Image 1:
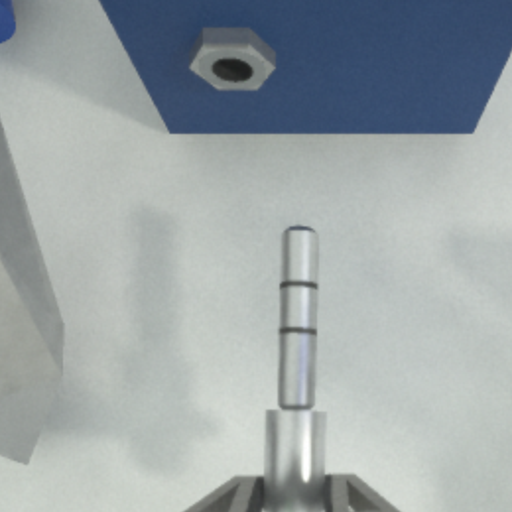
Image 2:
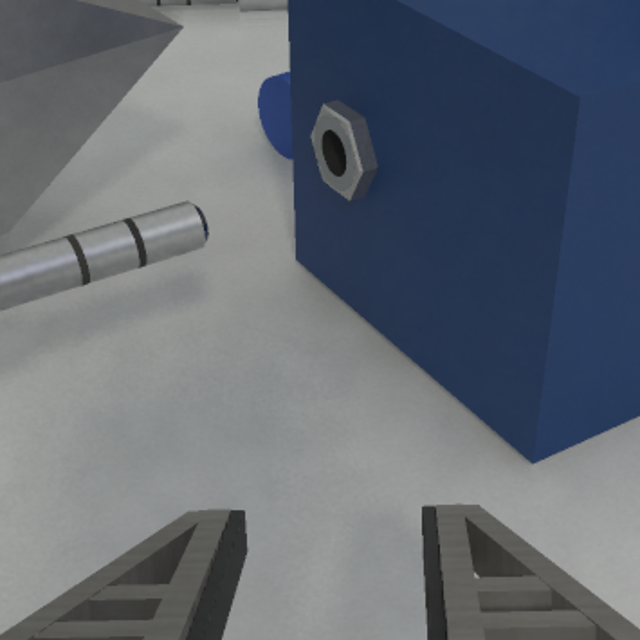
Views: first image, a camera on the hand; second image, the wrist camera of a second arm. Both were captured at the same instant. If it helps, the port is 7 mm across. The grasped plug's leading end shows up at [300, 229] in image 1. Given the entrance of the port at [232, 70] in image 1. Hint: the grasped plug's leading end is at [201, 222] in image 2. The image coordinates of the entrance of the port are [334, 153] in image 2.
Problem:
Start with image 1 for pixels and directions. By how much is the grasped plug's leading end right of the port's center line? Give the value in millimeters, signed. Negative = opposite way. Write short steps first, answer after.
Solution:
Tip at [300, 229], port at [232, 70]
Gap along the axis ≈ 27.4 mm
Pushed straight in, it lands at [300, 64]
Its miss has a component of 67.8 px right
Scale that way ≈ 6.02 px/mm
Offset = 67.8 / 6.02 = 11.3 mm
So: +11.3

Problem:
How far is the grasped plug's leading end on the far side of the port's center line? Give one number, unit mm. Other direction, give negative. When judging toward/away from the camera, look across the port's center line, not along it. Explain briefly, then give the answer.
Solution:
Image 1: tip at [300, 229], port at [232, 70]
Image 2: tip at [201, 222], port at [334, 153]
Let g be the gap along the axis, d the offset away from image 1's camera, and s the offset to the right in image 1
s ≈ 11.3 mm
In image 1 it looks 22.0 mm out along the axis: 0.86 g + 0.5 d - 0.03 s = 22.0
In image 2 it looks 4.2 mm across the axis (down is positive): 0.82 d + 0.58 s = 4.2
Solving: g = 27.6 mm, d = -2.9 mm
So: -2.9

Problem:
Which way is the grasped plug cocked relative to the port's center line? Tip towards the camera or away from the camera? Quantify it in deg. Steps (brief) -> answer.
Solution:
If it were straight, the grasped plug would be seen about 72° from end-on
It's seen about 74° from end-on
Its rear end leans 74 - 72 = 2° away from the camera, so its tip points towards the camera
So: towards, 2°

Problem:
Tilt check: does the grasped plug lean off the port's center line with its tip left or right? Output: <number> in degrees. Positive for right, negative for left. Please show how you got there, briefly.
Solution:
Tip at [300, 229]
30 mm back along its center line: [296, 410]
If it were straight, that would be at [300, 410]
The difference has a component of 4.2 px left
At about 5.99 px/mm, that's 4.2 / 5.99 = 0.7 mm
Its rear end leans asin(0.7 / 30) = 1° that way, so its tip points right
So: +1
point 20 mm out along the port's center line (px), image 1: [232, 188]
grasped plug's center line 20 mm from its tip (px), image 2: [52, 267]
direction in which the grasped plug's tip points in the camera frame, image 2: [0.84, -0.35, 0.42]
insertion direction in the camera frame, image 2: [0.82, -0.33, 0.46]
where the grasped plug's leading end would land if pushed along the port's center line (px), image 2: [377, 173]

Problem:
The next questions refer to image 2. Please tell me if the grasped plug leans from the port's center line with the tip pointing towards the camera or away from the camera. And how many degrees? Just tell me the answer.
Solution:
towards, 2°

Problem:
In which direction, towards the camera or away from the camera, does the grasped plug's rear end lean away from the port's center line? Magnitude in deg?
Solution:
away, 2°
